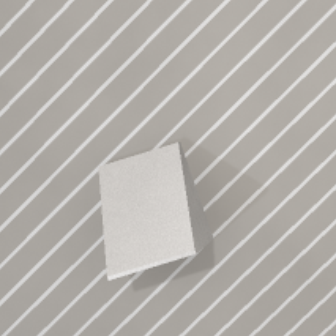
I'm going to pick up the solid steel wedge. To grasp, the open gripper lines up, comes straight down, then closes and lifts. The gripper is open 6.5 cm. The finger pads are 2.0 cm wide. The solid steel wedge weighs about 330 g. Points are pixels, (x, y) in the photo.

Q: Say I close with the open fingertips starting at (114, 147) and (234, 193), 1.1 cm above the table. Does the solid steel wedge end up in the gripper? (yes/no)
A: no
